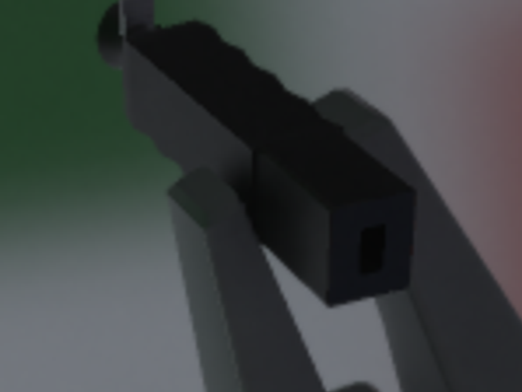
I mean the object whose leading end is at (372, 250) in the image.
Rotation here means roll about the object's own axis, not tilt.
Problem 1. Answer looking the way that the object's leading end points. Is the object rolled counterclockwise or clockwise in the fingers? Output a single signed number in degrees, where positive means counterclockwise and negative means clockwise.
20

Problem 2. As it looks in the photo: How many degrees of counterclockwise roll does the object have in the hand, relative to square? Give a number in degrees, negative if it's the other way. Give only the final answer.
-20
